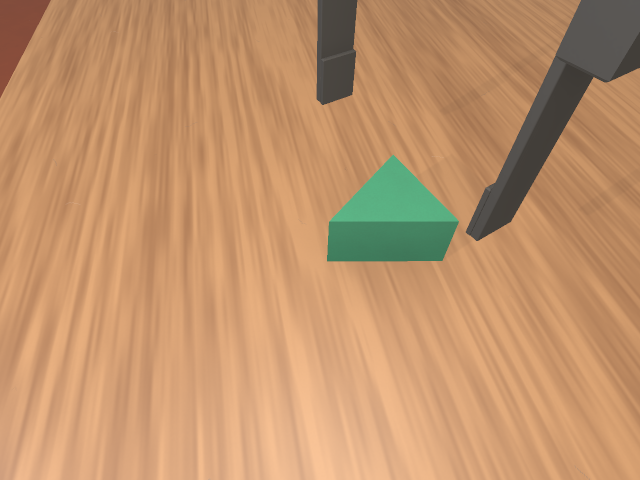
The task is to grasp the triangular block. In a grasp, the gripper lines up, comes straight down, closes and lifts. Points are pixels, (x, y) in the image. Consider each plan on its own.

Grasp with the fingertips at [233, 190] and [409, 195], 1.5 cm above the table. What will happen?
A finger hits the triangular block on the way in.

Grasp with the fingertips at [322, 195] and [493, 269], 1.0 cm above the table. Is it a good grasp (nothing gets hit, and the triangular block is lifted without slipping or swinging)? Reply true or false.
true
